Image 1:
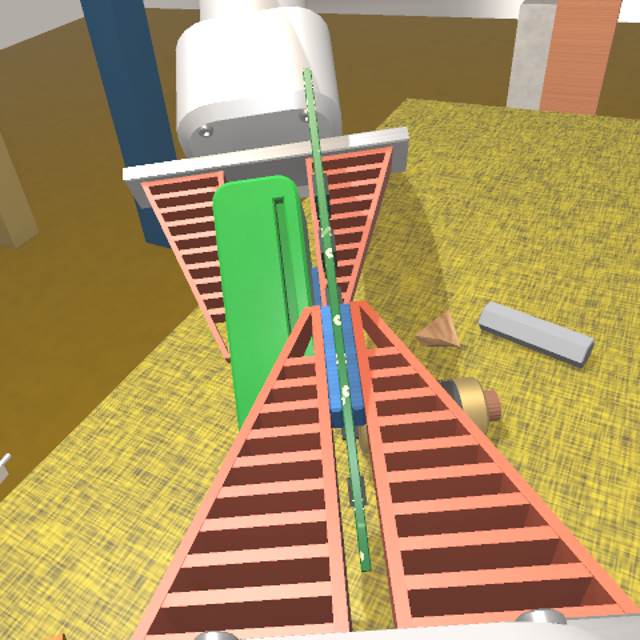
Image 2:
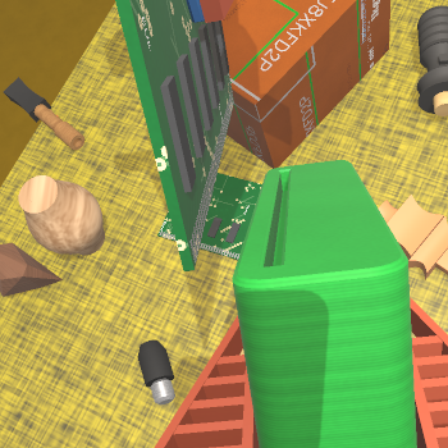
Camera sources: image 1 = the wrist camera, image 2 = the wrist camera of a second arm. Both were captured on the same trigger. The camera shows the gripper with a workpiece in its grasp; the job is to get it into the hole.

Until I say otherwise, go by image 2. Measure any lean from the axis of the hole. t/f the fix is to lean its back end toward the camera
false
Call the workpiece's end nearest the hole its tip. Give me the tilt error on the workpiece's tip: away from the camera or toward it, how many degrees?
Away from the camera, 13°
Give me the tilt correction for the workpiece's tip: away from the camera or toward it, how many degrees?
Toward the camera, 13°
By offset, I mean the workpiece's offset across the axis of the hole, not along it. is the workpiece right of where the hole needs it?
no
